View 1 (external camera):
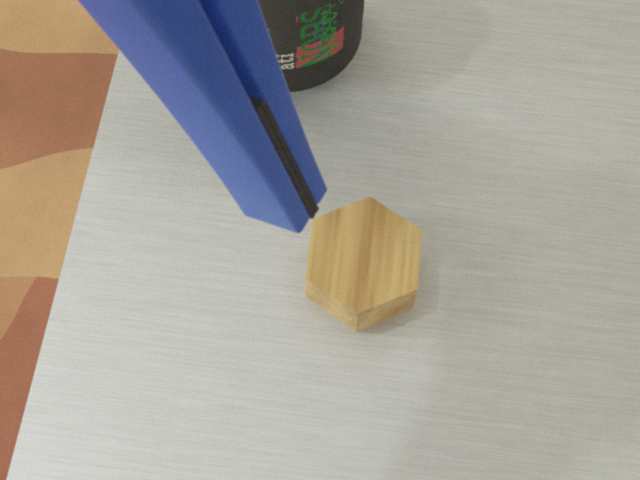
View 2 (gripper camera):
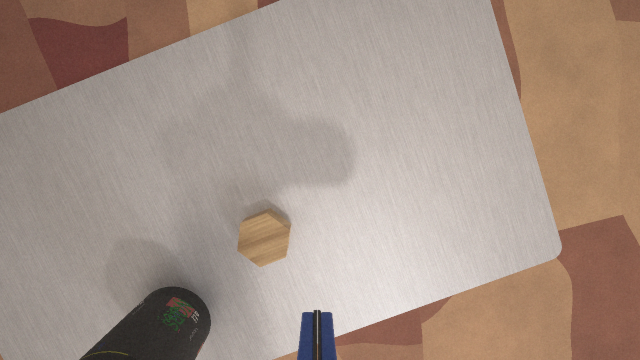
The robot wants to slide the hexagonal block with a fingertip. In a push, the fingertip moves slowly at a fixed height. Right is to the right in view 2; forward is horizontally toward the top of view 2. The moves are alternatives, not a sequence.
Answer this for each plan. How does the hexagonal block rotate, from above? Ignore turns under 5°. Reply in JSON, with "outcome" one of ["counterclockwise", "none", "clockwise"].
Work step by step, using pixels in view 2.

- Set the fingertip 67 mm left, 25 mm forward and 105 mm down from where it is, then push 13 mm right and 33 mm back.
Center of mass: (265, 236)
Path: (224, 209) to (244, 252)
Looking along the push, its line passes 19 mm right of the center of mass.
Pushing on the right turns it counterclockwise.
Answer: {"outcome": "counterclockwise"}

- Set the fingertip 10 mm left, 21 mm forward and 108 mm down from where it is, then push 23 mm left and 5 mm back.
Center of mass: (265, 236)
Path: (304, 212) to (272, 219)
Looking along the push, its line passes 11 mm right of the center of mass.
Pushing on the right turns it counterclockwise.
Answer: {"outcome": "counterclockwise"}

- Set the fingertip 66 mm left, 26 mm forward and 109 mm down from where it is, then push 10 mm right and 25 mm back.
Center of mass: (265, 236)
Path: (228, 206) to (242, 238)
Looking along the push, its line passes 17 mm right of the center of mass.
Pushing on the right turns it counterclockwise.
Answer: {"outcome": "counterclockwise"}

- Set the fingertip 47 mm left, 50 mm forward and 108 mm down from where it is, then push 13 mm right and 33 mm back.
Center of mass: (265, 236)
Path: (252, 174) to (271, 218)
Looking along the push, its line passes 9 mm left of the center of mass.
Pushing on the left turns it clockwise.
Answer: {"outcome": "clockwise"}
